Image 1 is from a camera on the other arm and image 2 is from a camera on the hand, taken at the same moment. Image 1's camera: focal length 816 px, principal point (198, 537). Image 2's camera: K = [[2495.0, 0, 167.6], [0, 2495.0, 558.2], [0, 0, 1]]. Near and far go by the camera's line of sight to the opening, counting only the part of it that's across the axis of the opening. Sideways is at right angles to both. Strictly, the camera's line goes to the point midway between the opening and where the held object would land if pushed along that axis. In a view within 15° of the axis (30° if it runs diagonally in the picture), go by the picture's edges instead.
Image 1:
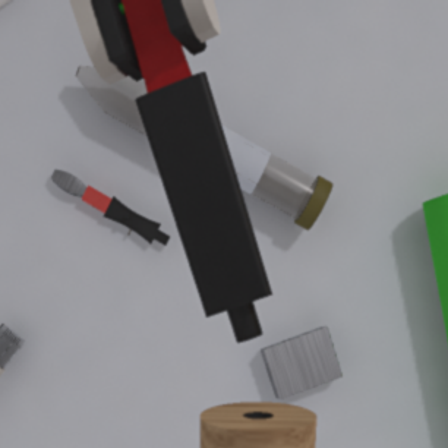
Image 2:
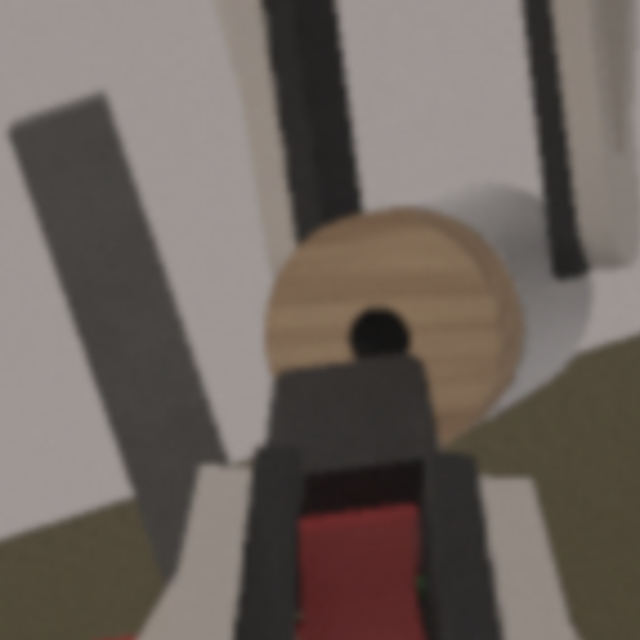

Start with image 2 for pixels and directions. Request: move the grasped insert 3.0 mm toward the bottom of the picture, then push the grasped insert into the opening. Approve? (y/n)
No. That move goes the wrong way. Swing the grasped insert's back end 10.4 deg toward the top of the picture and 16.3 deg further from the camera, pivoting on its tip. Shift the grasped insert 3.0 mm toward the top of the picture. Then push it straight in.

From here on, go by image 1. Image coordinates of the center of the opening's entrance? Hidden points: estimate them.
(258, 415)

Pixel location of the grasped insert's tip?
(250, 338)

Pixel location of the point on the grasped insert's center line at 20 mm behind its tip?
(203, 191)

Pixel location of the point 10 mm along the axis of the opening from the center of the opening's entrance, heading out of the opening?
(259, 343)

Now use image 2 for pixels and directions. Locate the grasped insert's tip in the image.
(353, 402)

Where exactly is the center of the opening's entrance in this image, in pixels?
(379, 338)

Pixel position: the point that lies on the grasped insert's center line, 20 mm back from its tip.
(356, 477)

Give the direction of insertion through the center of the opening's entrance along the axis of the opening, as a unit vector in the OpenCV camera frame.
[0.39, -0.22, 0.90]

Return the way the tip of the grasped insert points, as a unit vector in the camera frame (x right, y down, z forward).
[0.06, -0.27, 0.96]

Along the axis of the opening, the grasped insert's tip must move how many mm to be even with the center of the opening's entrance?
10.2 mm

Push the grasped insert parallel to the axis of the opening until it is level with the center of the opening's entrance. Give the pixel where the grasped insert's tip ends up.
(402, 378)

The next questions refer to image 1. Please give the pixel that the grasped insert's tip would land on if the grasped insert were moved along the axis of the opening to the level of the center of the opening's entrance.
(248, 410)

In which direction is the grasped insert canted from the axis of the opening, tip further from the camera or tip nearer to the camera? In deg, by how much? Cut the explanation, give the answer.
4.3 deg nearer
